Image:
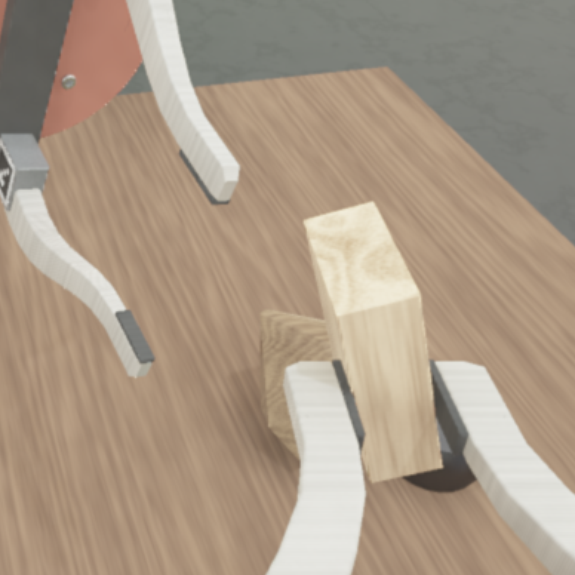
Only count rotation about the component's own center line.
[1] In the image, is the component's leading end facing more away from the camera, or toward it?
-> away
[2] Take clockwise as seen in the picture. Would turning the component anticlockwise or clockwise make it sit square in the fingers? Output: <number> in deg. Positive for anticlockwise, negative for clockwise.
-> -18
